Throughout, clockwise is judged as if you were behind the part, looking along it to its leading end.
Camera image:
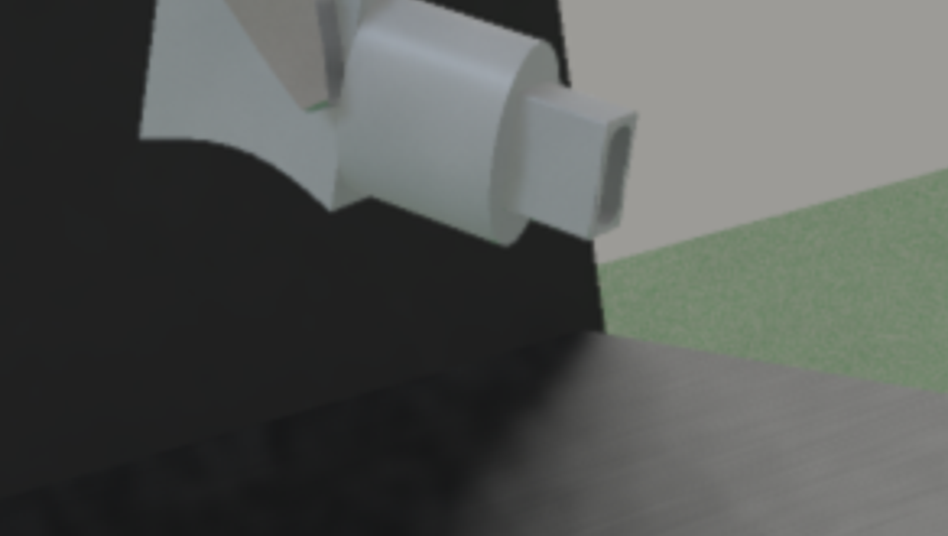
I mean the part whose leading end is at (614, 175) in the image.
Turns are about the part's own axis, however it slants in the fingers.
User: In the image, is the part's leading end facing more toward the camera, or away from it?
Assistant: toward
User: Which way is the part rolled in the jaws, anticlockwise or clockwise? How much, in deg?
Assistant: clockwise, 5°
